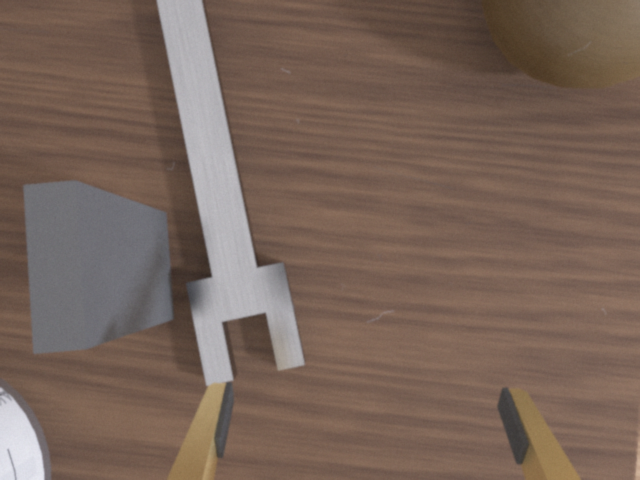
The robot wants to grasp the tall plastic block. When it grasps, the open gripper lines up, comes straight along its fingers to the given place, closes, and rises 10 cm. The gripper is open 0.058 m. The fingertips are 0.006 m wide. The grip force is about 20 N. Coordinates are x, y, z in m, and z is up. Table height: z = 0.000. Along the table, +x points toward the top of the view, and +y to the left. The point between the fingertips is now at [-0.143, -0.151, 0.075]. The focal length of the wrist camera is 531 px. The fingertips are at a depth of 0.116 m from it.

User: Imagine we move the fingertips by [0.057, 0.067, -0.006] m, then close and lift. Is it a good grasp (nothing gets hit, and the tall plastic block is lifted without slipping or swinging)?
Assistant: No.

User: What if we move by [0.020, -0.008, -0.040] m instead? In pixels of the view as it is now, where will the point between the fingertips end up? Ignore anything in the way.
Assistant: [381, 292]

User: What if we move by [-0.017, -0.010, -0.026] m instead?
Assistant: [396, 436]

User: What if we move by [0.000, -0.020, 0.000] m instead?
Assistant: [457, 393]

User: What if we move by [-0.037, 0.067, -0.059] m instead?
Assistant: [144, 465]
